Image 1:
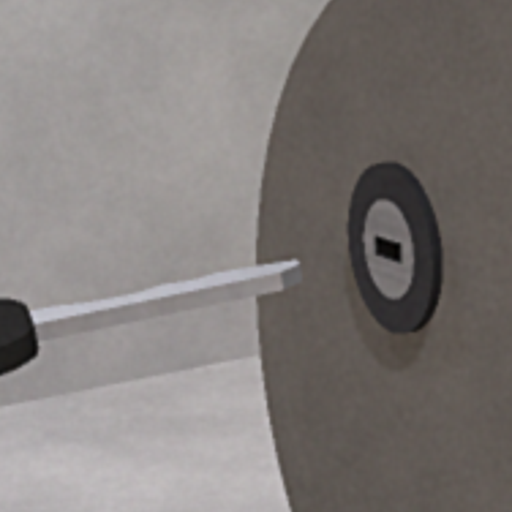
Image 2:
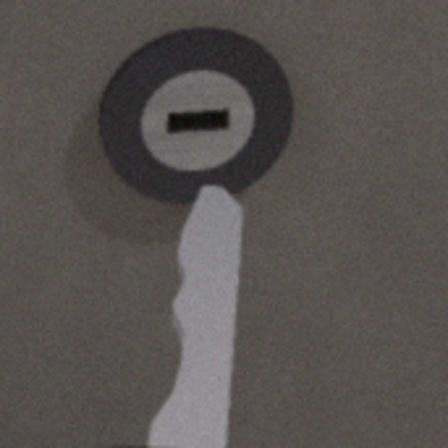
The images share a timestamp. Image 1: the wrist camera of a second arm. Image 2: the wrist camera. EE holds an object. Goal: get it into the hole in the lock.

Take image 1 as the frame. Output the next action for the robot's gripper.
Swing the object's tail end 3 degrees up in the image and 14 degrees towards the camera, pivoting on its tip. Move the object 0.8 mm up in the image and 0.7 mm towards the camera. Then push it straight in.
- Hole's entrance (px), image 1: [388, 249]
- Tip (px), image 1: [299, 270]
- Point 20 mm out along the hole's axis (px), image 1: [244, 272]
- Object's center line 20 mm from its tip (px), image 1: [141, 303]
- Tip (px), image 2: [212, 195]
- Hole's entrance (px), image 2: [198, 121]
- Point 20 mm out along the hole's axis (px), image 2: [229, 232]
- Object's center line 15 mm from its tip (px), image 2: [201, 302]
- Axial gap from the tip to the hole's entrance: 12.4 mm
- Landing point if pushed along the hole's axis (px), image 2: [193, 128]
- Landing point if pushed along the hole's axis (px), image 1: [386, 256]
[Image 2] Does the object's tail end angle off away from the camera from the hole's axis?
Yes
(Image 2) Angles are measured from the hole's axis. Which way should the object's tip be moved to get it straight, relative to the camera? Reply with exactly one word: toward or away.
away
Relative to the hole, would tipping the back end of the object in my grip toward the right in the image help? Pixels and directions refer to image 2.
Yes
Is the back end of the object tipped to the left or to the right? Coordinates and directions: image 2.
left
